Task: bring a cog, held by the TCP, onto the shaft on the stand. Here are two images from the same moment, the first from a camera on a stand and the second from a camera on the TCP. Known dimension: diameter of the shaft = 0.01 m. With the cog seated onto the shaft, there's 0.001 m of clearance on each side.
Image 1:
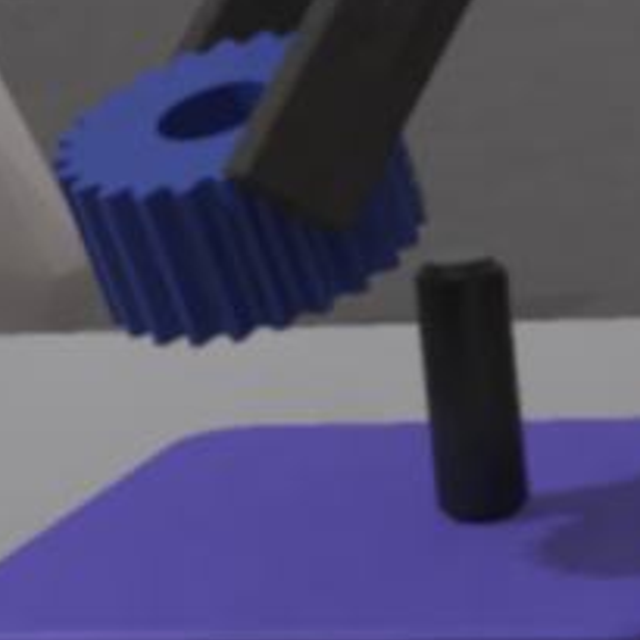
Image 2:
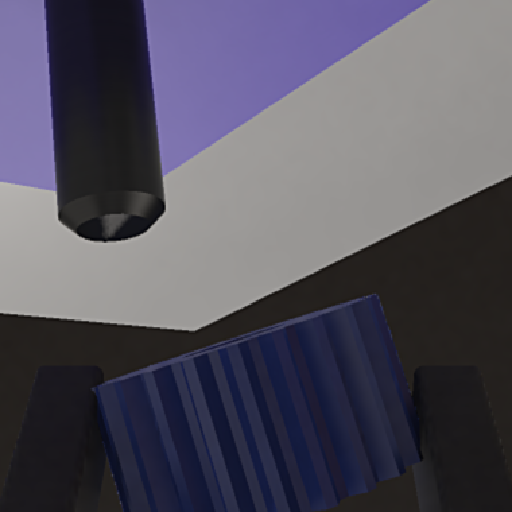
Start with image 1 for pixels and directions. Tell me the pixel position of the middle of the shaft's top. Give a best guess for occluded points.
(458, 256)
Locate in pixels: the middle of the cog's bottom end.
(268, 257)
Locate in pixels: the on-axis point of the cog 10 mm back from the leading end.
(237, 171)
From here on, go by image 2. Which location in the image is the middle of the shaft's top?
(113, 228)
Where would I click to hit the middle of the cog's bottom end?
(234, 340)
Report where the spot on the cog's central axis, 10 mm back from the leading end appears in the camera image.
(262, 430)
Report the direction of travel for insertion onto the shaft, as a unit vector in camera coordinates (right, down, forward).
[-0.14, -0.89, 0.44]
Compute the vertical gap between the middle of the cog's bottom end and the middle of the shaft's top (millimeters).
6
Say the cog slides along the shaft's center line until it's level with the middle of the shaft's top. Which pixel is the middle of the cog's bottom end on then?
(227, 292)
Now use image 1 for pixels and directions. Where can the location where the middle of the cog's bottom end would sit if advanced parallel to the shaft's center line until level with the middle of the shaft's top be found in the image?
(274, 311)
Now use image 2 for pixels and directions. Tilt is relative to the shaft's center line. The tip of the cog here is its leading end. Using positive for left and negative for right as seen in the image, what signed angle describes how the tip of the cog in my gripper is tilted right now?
11°
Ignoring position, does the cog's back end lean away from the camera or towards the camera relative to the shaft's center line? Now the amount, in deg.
16° away
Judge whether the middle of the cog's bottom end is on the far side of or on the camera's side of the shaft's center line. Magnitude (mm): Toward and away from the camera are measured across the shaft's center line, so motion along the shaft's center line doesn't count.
23 mm to the far side
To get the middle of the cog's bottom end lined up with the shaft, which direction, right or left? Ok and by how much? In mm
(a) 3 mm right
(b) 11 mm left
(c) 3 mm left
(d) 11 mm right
b
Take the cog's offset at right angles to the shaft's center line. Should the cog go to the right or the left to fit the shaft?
It should go to the left.
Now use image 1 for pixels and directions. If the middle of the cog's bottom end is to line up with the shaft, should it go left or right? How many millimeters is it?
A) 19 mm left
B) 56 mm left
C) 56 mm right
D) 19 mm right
D
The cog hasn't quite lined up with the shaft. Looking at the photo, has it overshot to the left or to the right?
It has overshot to the left.
